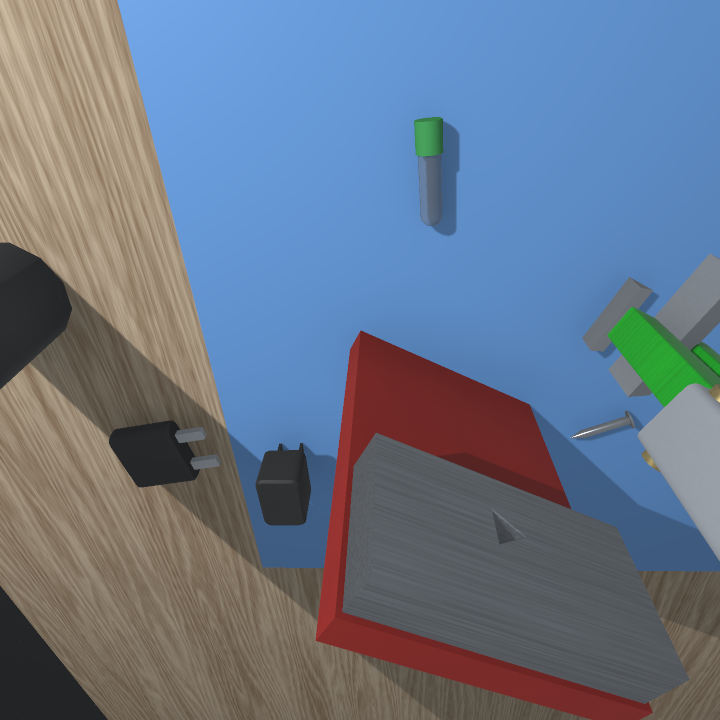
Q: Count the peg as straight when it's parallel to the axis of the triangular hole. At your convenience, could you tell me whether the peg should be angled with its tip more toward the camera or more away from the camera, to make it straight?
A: Toward

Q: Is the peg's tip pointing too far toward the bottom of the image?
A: Yes

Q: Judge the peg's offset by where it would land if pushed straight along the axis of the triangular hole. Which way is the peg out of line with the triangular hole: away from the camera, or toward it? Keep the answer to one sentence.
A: It is out of line away from the camera.

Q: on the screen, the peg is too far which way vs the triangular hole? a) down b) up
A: b

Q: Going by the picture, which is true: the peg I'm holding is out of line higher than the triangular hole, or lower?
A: higher

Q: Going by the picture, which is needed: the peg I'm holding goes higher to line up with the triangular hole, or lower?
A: lower
